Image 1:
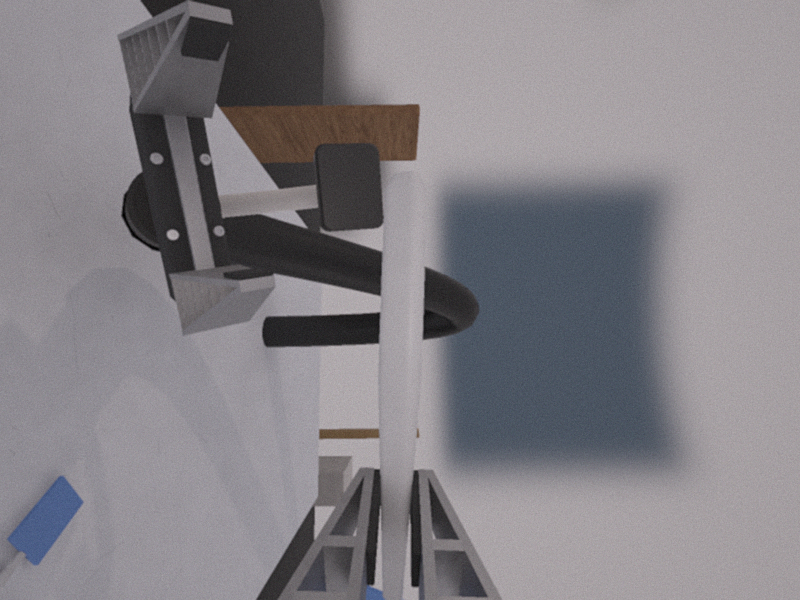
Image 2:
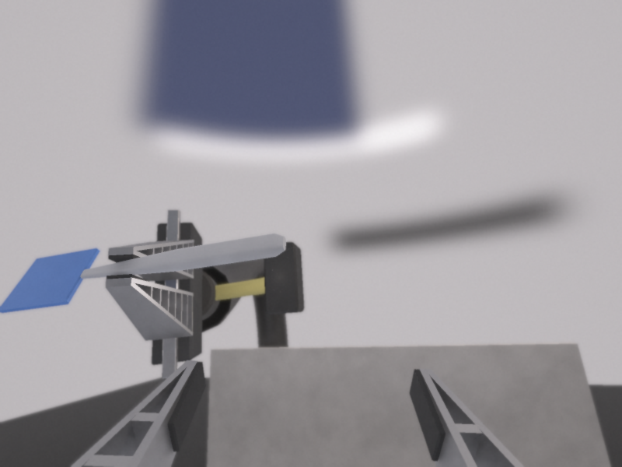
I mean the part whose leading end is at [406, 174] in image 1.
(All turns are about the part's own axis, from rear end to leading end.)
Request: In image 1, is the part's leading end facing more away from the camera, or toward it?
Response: away
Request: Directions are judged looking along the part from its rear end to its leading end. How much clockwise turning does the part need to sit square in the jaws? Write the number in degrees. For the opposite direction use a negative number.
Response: 26
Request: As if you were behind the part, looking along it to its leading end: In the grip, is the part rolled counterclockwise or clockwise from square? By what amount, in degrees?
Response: 26° counterclockwise
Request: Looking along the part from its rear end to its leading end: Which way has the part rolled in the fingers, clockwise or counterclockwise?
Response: counterclockwise
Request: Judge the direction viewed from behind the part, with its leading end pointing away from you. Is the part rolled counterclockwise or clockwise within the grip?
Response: counterclockwise
